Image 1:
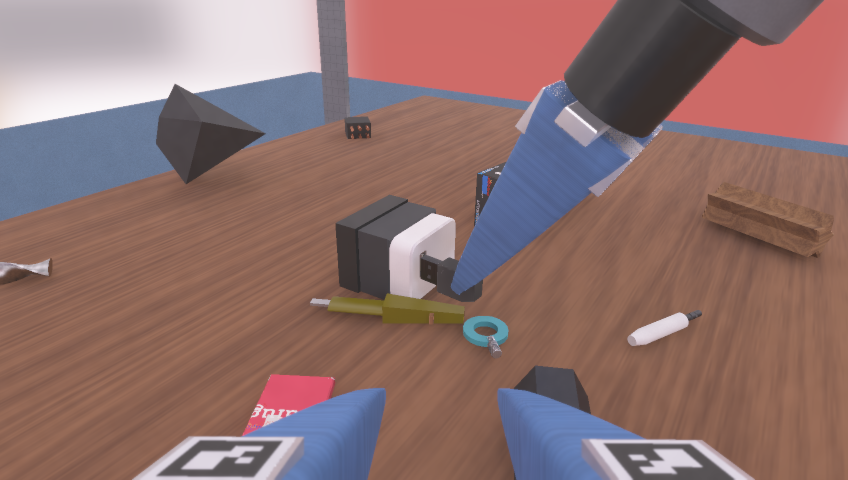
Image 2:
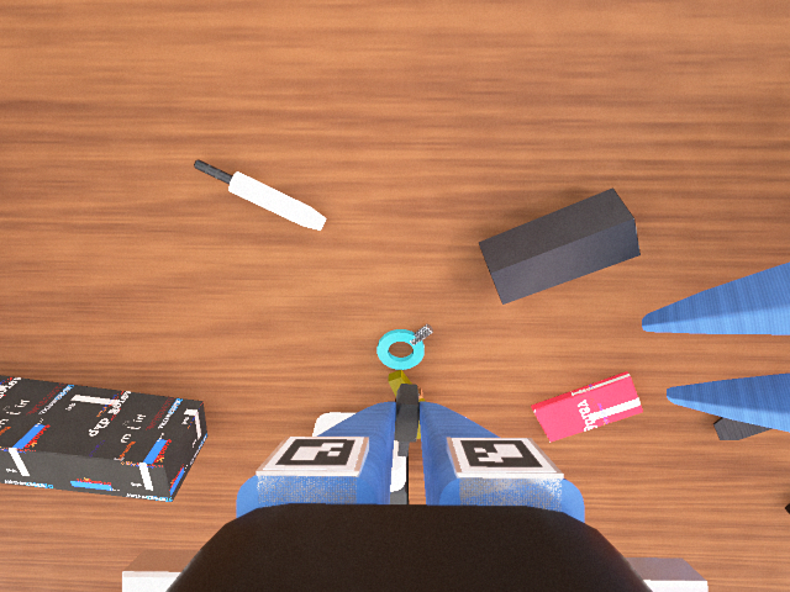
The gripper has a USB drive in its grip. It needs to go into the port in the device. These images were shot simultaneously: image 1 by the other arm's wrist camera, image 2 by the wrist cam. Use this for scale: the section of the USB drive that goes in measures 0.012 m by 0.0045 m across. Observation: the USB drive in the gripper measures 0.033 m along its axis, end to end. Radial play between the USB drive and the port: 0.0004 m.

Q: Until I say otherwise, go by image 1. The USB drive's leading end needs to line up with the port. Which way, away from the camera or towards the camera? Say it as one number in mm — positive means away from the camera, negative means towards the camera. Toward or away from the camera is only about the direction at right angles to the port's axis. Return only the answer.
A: 10.7
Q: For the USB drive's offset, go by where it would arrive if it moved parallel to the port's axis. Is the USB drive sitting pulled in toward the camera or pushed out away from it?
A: Pulled in toward the camera, 10.7 mm.
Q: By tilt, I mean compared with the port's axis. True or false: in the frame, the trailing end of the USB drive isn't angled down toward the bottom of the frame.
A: False
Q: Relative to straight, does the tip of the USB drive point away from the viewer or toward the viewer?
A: away
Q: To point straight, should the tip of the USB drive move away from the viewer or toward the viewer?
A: toward
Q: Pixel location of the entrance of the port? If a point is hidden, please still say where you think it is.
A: (422, 264)
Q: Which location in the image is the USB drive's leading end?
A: (422, 266)
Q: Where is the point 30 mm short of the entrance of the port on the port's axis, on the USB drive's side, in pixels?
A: (474, 280)
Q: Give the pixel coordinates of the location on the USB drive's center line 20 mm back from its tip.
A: (456, 279)
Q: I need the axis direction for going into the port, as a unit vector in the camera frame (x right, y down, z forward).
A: [-0.85, -0.25, 0.47]
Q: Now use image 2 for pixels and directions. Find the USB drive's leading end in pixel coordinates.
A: (402, 445)
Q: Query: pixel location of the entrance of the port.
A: (382, 445)
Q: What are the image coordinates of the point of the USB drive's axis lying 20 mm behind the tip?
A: (406, 415)
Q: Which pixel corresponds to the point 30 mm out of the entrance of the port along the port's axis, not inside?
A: (380, 400)
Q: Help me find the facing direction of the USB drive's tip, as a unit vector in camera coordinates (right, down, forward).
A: [-0.07, 0.86, 0.50]
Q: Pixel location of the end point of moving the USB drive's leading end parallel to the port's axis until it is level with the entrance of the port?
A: (402, 454)
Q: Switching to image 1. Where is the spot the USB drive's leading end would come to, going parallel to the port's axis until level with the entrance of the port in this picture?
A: (412, 263)
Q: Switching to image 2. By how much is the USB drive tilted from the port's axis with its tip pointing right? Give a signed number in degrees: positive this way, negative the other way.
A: -5
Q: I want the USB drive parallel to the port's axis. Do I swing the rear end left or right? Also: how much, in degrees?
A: 5° left
